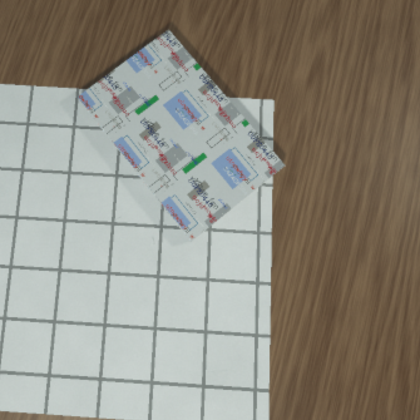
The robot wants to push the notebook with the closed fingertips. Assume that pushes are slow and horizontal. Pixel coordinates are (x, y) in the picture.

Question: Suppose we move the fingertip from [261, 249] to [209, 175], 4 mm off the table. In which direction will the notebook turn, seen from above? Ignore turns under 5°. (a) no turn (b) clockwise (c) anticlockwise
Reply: a
